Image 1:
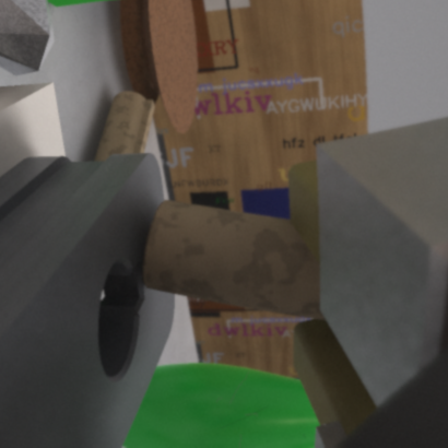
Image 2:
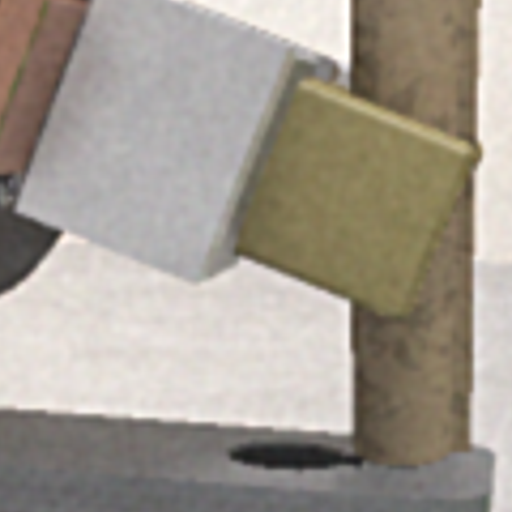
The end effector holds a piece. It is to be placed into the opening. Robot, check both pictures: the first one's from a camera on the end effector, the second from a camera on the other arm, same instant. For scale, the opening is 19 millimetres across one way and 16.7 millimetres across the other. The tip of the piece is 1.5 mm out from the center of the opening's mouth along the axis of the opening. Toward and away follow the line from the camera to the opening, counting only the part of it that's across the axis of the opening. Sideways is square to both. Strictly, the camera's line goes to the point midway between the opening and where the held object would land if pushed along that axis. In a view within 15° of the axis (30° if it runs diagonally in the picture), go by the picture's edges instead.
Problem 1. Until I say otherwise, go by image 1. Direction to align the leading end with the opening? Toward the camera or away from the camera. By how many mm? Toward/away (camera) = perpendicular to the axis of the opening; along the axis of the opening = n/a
Toward, 11.6 mm
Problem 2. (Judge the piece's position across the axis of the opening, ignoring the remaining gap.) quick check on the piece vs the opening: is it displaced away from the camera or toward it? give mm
away from the camera, 11.6 mm
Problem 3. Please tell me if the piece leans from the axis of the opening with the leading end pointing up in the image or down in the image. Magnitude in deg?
Up, 11 degrees
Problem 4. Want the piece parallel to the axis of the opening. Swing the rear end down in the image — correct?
No
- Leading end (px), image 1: (156, 243)
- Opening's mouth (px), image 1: (121, 319)
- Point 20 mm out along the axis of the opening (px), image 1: (265, 323)
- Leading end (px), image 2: (403, 447)
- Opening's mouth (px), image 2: (288, 455)
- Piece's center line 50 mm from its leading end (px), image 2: (404, 98)
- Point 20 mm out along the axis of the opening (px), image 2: (295, 314)
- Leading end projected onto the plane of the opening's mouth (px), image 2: (403, 457)
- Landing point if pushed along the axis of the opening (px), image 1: (147, 243)
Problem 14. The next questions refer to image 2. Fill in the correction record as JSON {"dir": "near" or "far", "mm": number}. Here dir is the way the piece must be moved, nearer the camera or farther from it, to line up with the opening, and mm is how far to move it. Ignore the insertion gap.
{"dir": "near", "mm": 2.0}
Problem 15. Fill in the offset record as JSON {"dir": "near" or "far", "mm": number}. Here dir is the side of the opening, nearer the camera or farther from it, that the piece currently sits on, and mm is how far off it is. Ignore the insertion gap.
{"dir": "far", "mm": 2.0}
